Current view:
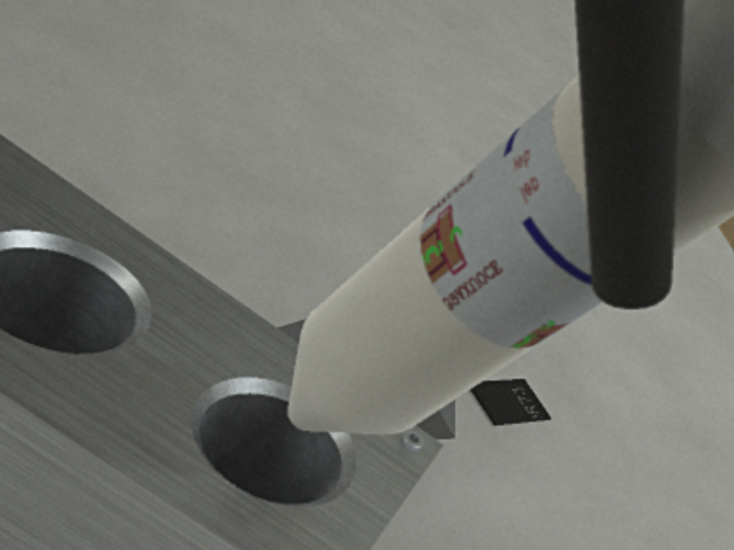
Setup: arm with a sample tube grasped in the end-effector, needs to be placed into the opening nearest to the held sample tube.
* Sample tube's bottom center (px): [304, 414]
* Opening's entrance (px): [277, 439]
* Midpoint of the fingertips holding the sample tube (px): [638, 175]
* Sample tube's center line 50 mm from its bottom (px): [474, 284]
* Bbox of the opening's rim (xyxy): [203, 385, 346, 497]
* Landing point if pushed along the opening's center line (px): [282, 448]
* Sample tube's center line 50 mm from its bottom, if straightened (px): [441, 195]
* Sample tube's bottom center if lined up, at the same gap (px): [299, 405]
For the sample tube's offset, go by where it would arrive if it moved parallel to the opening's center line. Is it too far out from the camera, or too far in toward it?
Too far in toward the camera, 1.5 mm.
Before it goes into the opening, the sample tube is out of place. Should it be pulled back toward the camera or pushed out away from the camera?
Pushed out
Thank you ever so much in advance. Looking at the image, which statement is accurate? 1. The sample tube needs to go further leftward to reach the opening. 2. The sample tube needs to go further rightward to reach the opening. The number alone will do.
1
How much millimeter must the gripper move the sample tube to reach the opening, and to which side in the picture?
1.5 mm to the left
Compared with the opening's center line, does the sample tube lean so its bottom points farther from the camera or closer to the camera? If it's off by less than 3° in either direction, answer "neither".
Farther
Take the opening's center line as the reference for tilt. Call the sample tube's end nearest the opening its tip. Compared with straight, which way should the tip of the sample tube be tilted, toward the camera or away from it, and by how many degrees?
Toward the camera, 15°
